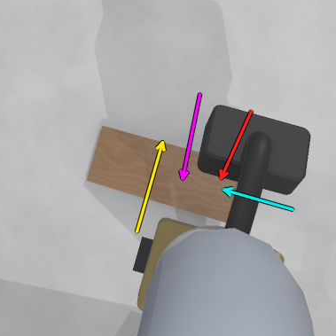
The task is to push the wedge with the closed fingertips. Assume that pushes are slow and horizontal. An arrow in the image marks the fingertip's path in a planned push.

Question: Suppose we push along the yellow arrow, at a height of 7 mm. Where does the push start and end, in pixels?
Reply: From (137, 231) to (162, 142)

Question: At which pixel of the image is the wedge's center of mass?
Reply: (182, 178)

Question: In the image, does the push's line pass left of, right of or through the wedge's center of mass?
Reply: Left of it

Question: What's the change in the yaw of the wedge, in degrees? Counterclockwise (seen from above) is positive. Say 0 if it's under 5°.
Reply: -41
